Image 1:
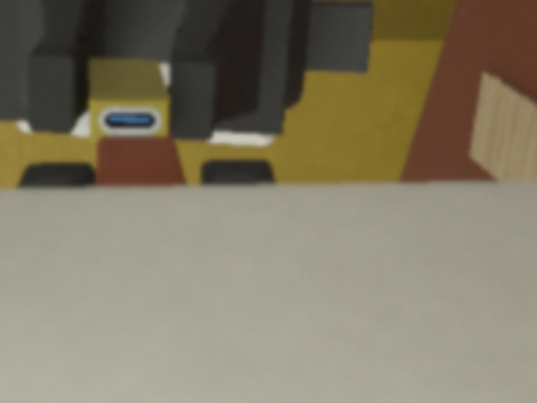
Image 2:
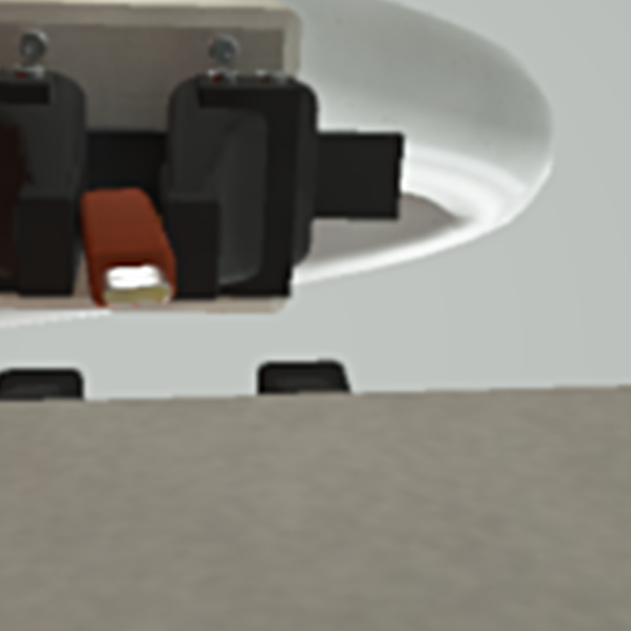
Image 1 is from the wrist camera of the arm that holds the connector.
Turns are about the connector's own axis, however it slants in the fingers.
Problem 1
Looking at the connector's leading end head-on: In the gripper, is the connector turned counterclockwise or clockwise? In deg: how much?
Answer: Counterclockwise, 4°
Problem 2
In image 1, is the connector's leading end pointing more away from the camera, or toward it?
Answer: Away
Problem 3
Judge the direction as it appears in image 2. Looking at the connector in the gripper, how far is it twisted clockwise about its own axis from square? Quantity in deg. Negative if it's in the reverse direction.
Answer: -4
